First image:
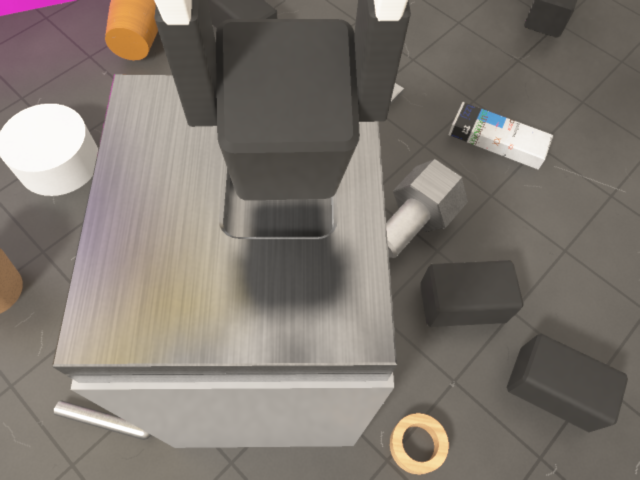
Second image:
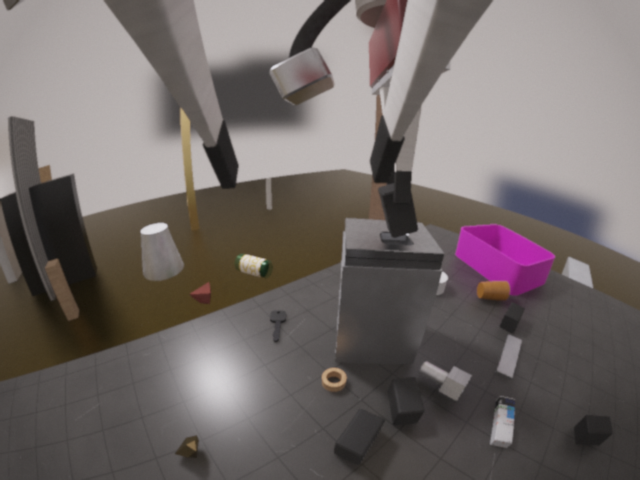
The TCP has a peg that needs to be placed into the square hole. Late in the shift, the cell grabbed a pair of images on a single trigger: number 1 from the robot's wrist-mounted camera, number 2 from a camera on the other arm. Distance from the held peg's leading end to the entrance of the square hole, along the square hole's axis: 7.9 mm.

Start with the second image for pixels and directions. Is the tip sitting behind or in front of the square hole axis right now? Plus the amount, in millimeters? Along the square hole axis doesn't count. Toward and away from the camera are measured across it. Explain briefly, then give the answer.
The second image: tip at (402, 229), square hole at (395, 238)
The first image: tip at (285, 152), square hole at (279, 187)
Let g be the gap along the axis, d the offset away from the second image's camera, and s the offset to the right in the second image
s ≈ 4.4 mm
In the second image it looks 7.1 mm out along the axis: 0.93 g + 0.37 d = 7.1
In the first image it looks 1.9 mm across the axis (right is positive): -0.95 d + 0.31 s = 1.9
Solving: g = 7.9 mm, d = -0.6 mm
Answer: In front, 0.6 mm
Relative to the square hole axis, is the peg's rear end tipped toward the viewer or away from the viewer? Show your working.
If it were straight, the peg would be seen about 70° from end-on
It's seen about 64° from end-on
Its rear end leans 70 - 64 = 6° toward the viewer, so its tip points away from the viewer
Answer: Toward
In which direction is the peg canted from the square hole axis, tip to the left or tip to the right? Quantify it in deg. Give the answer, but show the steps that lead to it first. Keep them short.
Tip at (402, 229)
30 mm back along its center line: (394, 193)
If it were straight, that would be at (407, 192)
The difference has a component of 12.2 px to the left
At about 1.34 px/mm, that's 12.2 / 1.34 = 9.1 mm
Its rear end leans asin(9.1 / 30) = 18° that way, so its tip points to the right
Answer: Right, 18°
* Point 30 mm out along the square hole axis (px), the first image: (272, 95)
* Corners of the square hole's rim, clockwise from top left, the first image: (228, 143), (331, 144), (334, 235), (221, 235)
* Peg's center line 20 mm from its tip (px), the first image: (286, 118)
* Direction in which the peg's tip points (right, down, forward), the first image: [-0.07, 0.14, 0.99]
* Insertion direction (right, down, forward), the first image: [-0.03, 0.46, 0.89]
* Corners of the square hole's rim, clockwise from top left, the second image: (379, 231), (407, 233), (413, 245), (382, 243)
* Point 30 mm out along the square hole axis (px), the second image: (400, 201)
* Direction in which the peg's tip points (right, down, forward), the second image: [0.31, 0.87, 0.39]
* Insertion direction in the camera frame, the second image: [-0.02, 0.92, 0.40]
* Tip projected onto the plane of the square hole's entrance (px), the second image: (401, 239)
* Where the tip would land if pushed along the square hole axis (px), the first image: (286, 172)
